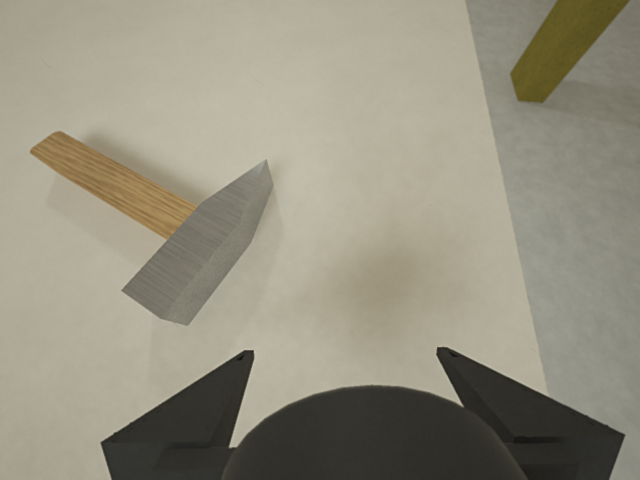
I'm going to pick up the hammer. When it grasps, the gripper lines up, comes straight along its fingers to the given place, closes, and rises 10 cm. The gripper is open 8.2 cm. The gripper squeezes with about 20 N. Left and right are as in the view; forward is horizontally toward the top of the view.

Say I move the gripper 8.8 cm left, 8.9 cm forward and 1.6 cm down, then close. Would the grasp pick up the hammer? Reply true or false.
false
